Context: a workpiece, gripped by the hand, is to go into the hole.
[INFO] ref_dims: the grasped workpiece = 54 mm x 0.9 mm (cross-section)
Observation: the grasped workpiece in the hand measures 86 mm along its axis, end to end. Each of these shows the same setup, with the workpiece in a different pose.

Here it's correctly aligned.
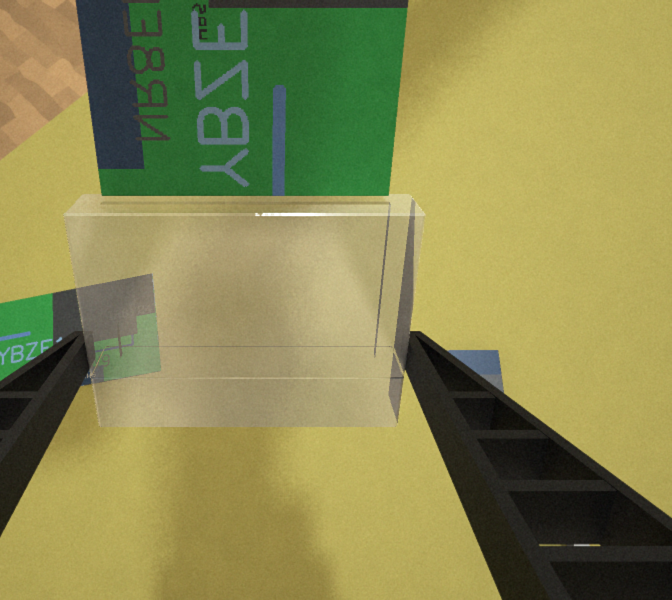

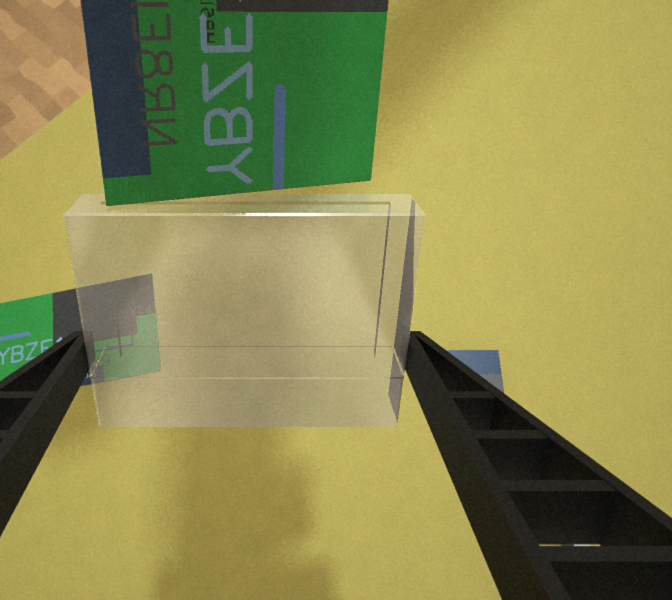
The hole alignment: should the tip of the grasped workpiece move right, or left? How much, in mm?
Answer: Left, 0.5 mm

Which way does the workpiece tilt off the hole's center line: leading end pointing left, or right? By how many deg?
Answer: Left, 1 deg

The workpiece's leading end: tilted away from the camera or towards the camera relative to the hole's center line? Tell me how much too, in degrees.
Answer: Away, 1 deg

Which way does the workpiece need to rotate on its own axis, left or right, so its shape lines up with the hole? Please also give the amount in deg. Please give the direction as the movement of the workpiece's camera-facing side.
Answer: Left, 20 deg
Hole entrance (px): (245, 203)
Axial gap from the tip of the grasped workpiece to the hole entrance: 0.9 mm

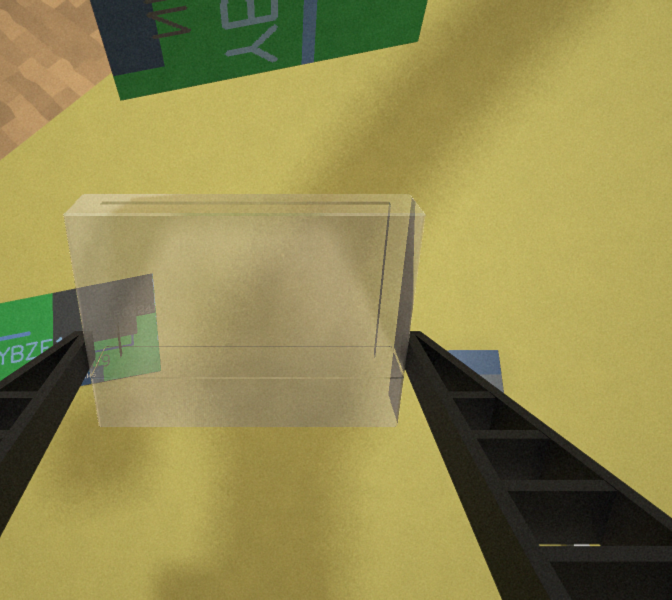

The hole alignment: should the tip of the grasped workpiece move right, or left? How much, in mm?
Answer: Left, 5.2 mm

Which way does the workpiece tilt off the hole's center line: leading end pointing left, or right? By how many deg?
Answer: Right, 2 deg

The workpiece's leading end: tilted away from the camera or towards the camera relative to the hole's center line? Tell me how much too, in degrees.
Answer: Away, 33 deg

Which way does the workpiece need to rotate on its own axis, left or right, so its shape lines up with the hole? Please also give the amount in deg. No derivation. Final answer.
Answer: Left, 15 deg
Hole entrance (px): (245, 203)
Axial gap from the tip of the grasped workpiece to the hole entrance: 23.4 mm

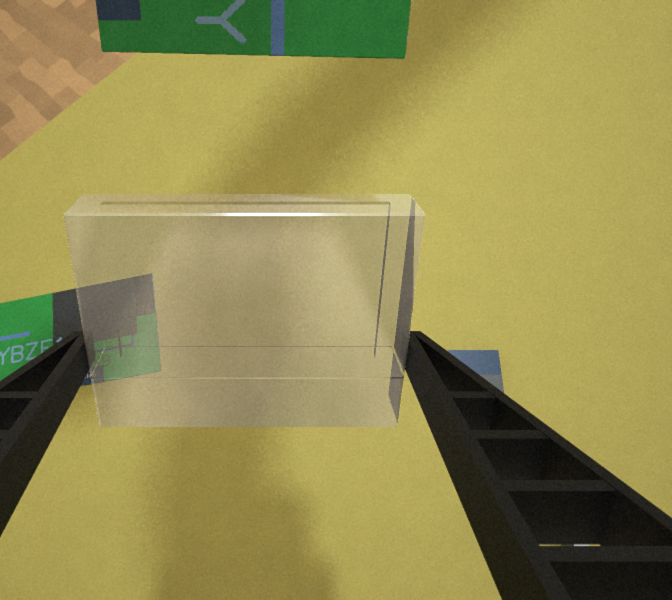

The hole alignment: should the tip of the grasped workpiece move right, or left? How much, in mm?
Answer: 0.0 mm

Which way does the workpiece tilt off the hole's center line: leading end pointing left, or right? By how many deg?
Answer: 0 deg

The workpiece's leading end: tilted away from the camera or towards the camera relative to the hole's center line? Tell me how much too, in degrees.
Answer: 0 deg

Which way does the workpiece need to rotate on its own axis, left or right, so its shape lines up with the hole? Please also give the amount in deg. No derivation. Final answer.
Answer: Right, 17 deg
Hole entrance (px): (245, 203)
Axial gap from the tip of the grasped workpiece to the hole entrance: 25.9 mm
